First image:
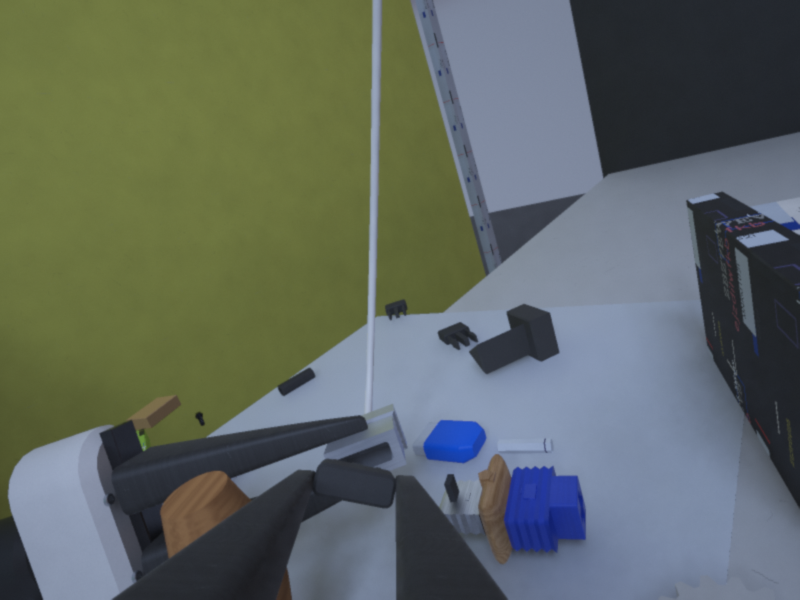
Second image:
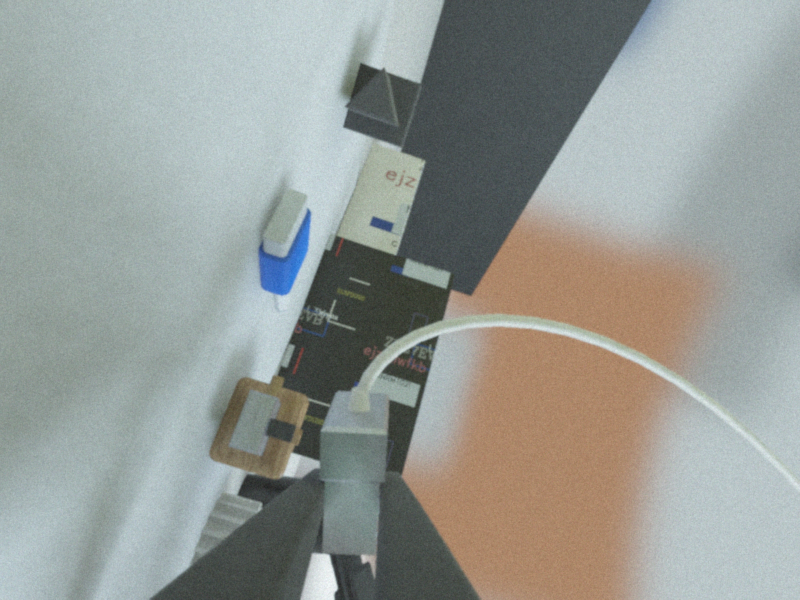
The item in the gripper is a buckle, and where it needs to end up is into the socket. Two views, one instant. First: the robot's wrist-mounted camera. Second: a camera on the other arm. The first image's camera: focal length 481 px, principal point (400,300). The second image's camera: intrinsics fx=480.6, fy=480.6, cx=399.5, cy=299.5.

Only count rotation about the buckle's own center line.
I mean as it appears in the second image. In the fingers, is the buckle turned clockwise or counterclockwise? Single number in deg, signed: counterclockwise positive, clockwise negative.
8
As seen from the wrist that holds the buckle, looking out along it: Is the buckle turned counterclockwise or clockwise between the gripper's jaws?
clockwise
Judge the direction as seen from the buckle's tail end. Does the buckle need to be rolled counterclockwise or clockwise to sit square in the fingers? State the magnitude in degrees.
8° counterclockwise
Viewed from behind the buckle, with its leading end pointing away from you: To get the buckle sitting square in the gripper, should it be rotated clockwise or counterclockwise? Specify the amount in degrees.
8° counterclockwise
